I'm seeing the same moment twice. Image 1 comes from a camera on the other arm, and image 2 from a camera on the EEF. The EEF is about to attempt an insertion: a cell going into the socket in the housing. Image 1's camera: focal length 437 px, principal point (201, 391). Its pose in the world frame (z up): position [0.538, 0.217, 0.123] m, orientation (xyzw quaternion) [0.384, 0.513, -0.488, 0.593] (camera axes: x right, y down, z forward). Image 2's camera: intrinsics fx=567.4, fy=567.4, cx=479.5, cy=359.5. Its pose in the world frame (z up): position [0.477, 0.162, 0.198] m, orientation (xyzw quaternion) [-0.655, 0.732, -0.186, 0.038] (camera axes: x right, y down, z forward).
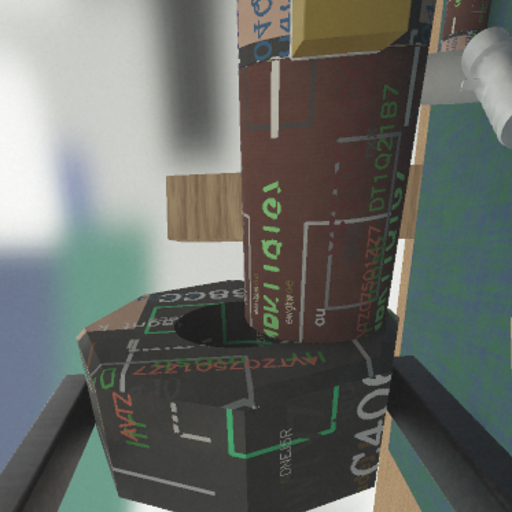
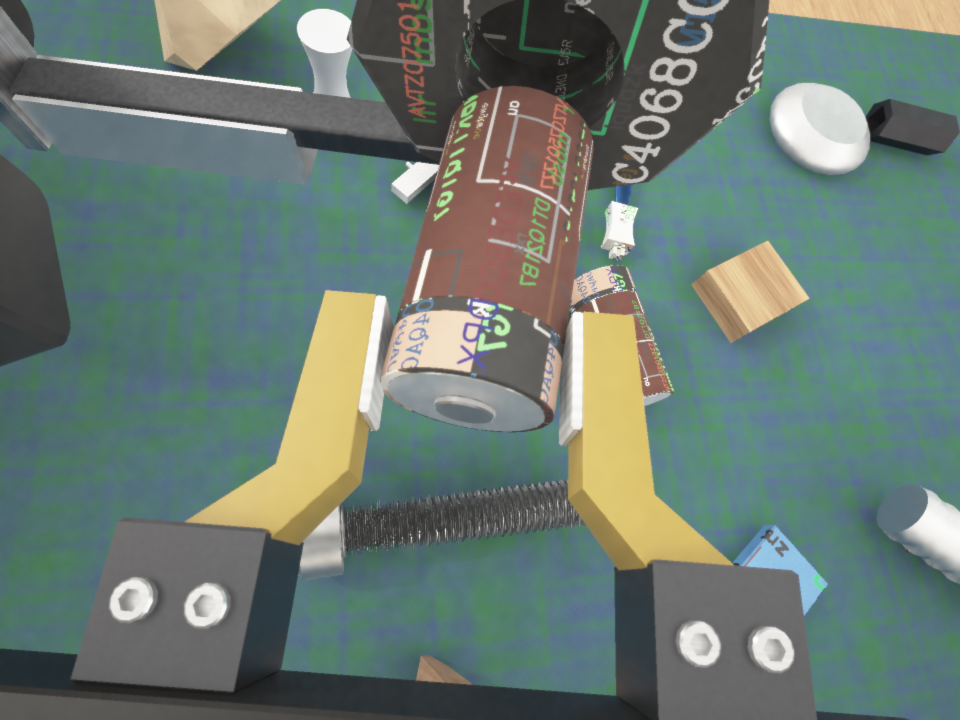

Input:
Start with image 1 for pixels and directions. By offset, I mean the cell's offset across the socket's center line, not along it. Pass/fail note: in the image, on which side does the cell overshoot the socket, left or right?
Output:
Right
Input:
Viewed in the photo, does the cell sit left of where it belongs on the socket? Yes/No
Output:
No
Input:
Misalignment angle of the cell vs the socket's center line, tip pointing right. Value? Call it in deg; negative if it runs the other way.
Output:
0
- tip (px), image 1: (313, 314)
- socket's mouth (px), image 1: (240, 321)
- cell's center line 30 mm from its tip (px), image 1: (324, 133)
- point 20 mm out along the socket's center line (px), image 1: (237, 212)
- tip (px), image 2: (520, 145)
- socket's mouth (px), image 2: (538, 78)
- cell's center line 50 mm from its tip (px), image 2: (465, 405)
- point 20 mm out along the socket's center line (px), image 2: (527, 179)
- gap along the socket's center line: 0.9 mm
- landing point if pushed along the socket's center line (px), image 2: (521, 141)
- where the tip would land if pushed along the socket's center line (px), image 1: (312, 319)
